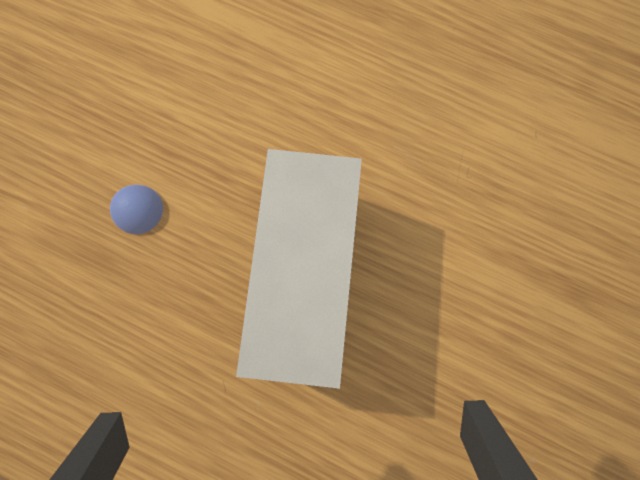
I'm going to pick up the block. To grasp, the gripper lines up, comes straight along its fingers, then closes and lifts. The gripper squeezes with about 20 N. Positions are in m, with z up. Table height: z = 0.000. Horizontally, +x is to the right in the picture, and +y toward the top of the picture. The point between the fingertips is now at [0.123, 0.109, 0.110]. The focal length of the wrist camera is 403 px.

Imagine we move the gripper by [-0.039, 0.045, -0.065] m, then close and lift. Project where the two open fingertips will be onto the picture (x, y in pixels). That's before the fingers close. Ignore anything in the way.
[116, 289] and [327, 282]

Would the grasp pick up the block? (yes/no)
no

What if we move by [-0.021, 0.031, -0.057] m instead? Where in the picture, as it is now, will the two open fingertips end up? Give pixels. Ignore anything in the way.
[144, 319] and [366, 313]

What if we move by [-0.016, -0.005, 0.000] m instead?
[69, 446] and [408, 435]

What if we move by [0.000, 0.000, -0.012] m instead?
[142, 419] and [449, 409]
